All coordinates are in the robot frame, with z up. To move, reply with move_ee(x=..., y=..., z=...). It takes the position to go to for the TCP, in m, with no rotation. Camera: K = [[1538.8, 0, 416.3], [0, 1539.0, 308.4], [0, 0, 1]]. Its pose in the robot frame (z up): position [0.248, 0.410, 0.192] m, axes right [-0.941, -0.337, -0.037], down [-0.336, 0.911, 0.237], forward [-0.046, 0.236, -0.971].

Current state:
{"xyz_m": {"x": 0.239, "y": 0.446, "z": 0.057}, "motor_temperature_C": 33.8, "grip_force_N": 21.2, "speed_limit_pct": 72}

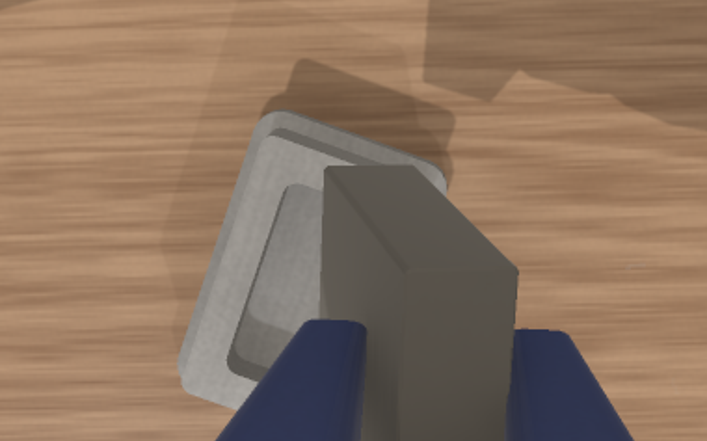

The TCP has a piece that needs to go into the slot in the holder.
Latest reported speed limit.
72%

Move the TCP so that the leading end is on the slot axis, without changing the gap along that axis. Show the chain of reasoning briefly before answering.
Now at {"x": 0.239, "y": 0.446, "z": 0.057}
Move by {"x": 0.006, "y": 0.011, "z": 0.000}
x: 0.239 + 0.006 = 0.245
y: 0.446 + 0.011 = 0.457
z: 0.057 + 0.000 = 0.057
Answer: move_ee(x=0.245, y=0.457, z=0.057)

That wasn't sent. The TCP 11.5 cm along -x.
move_ee(x=0.124, y=0.446, z=0.057)
